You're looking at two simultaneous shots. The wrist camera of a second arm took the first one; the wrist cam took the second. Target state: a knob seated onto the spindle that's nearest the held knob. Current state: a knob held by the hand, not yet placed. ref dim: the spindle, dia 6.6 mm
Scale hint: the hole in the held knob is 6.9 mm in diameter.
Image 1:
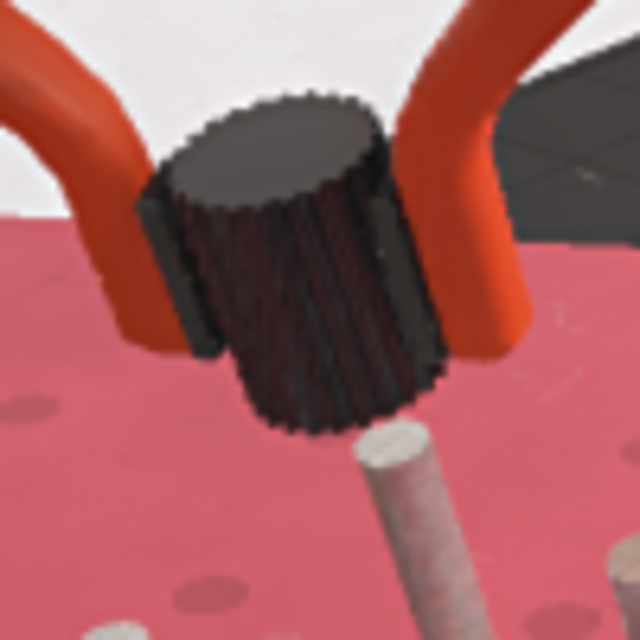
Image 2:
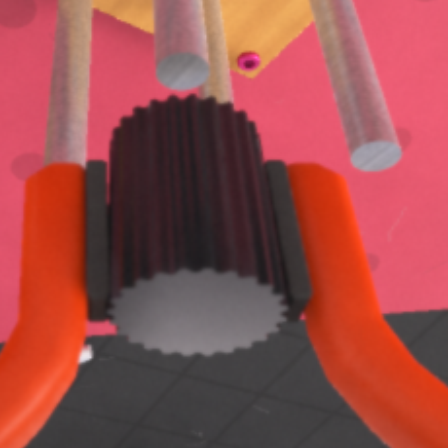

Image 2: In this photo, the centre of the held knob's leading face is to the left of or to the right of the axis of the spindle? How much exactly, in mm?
0 mm
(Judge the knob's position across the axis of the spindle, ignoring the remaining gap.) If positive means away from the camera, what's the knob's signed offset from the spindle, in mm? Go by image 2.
+3 mm
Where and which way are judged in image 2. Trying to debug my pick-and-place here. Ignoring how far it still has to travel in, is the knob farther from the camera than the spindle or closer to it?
Farther
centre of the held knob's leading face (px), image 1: x=350, y=373
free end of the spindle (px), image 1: x=391, y=442
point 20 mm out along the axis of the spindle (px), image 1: x=325, y=245
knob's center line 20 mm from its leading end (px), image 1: x=278, y=165
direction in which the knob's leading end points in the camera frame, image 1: [0.17, 0.72, 0.68]
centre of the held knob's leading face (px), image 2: x=184, y=144
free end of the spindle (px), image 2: x=182, y=71
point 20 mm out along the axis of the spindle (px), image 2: x=193, y=207
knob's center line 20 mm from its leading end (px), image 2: x=195, y=301
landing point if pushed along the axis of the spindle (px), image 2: x=180, y=87
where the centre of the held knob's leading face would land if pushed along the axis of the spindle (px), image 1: x=380, y=462
